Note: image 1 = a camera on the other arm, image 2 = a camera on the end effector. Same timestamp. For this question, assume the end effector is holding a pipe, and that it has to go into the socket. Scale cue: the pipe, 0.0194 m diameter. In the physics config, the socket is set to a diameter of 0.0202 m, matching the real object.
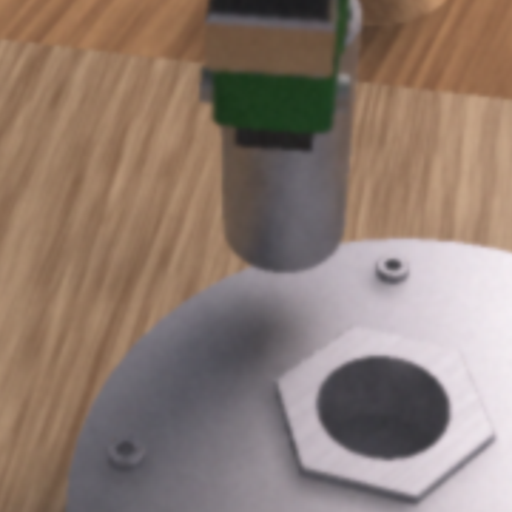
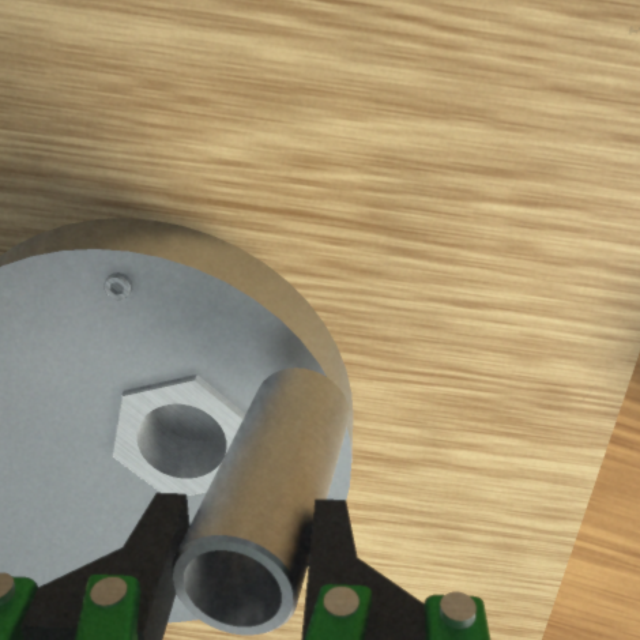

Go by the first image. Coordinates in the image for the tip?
[283, 224]

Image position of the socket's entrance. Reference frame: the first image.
[383, 406]

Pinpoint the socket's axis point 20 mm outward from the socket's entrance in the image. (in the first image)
[392, 314]

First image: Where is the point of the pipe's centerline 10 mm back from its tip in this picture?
[285, 184]

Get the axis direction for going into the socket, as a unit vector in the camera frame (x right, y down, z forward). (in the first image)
[-0.01, 0.74, 0.68]

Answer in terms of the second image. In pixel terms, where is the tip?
[301, 409]

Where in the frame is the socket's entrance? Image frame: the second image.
[181, 442]

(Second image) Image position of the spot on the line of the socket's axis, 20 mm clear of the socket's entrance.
[158, 503]

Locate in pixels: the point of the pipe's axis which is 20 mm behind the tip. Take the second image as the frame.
[277, 473]

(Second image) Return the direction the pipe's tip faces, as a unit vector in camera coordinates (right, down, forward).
[0.17, -0.40, 0.90]

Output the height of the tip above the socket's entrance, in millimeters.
10.0 mm

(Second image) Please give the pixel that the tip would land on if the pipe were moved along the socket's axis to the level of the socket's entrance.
[305, 382]

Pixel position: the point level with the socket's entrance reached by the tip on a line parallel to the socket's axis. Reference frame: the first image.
[282, 268]

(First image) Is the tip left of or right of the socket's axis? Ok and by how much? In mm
left, 16.9 mm

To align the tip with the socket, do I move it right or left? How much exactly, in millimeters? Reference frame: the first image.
right, 16.9 mm

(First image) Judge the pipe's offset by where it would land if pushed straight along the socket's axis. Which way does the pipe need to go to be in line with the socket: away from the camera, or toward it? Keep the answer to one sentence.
It needs to go toward the camera.

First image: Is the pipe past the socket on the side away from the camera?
Yes

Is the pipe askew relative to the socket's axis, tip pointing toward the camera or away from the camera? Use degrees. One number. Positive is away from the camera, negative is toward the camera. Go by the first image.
8

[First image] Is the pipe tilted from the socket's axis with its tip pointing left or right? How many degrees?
left, 1°

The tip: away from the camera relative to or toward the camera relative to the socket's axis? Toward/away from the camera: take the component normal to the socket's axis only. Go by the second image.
toward
